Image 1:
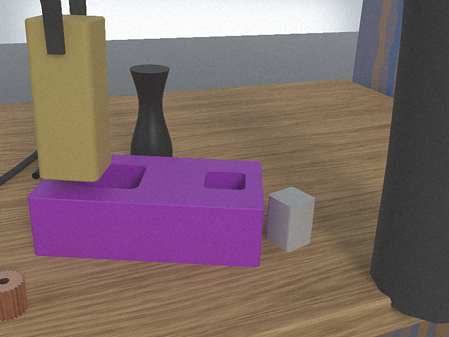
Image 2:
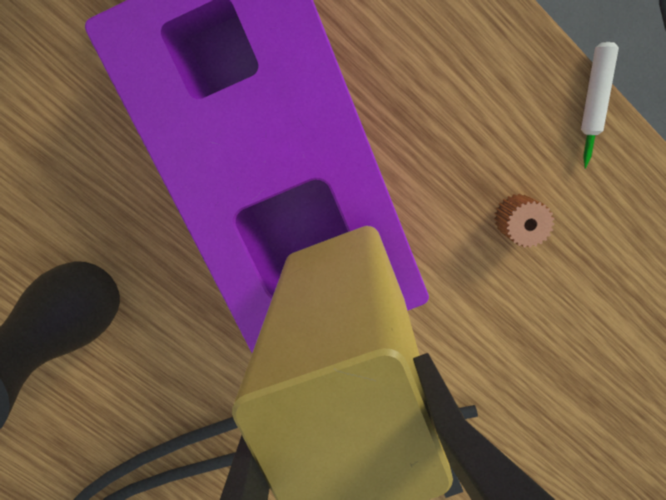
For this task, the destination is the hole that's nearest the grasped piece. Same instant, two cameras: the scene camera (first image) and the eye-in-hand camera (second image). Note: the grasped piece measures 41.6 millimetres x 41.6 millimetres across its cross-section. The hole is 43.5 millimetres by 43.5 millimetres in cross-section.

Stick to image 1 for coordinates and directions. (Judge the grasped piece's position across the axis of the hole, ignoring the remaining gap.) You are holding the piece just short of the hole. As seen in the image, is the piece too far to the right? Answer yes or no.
No
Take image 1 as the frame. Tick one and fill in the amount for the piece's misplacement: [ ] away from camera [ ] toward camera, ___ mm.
Toward camera, 5.6 mm
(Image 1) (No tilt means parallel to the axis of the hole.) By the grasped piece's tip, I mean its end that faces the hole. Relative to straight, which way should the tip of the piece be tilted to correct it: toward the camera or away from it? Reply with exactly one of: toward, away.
away
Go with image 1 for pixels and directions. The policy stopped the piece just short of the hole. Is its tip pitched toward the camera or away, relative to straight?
Its tip is pitched toward the camera.
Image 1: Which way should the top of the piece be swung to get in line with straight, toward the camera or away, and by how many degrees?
Toward the camera, 2°
